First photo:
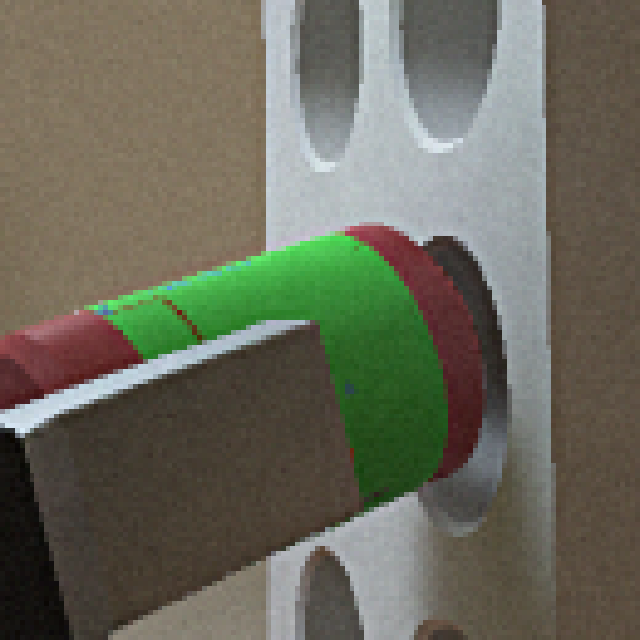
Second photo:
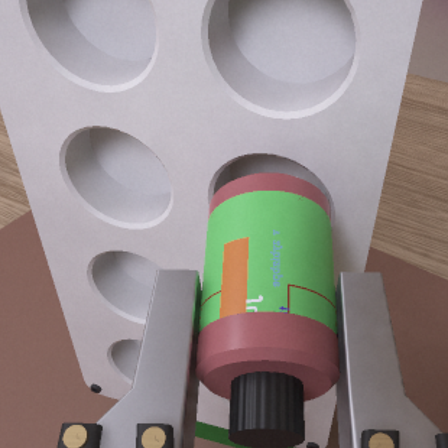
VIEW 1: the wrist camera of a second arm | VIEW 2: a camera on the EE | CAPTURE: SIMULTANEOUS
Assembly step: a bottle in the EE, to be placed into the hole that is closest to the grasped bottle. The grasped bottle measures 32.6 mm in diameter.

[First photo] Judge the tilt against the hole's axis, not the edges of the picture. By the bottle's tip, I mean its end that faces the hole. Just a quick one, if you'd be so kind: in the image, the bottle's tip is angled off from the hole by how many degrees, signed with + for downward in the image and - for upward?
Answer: -15°
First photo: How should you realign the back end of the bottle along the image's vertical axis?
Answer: Tilt it up
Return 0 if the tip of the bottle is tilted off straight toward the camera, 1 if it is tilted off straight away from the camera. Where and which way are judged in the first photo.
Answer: 1
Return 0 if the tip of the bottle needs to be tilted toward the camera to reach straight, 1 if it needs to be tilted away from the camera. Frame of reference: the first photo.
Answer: 0
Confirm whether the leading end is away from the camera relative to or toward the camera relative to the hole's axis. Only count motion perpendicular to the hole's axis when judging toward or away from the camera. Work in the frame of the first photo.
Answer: Toward
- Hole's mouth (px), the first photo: (445, 383)
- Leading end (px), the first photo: (410, 345)
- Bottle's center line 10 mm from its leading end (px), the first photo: (345, 370)
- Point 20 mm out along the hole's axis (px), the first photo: (293, 391)
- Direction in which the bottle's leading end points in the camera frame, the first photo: [0.79, -0.22, 0.58]
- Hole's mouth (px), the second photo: (269, 209)
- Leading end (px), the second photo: (269, 206)
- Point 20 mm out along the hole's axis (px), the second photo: (251, 255)
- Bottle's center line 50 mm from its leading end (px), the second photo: (267, 384)
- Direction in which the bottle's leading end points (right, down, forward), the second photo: [0.04, -0.83, 0.55]
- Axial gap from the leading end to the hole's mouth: 5.0 mm
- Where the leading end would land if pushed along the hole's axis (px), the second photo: (273, 196)
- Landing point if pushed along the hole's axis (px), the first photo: (447, 344)
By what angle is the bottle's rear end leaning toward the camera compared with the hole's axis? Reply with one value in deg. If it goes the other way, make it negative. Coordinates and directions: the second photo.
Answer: -11
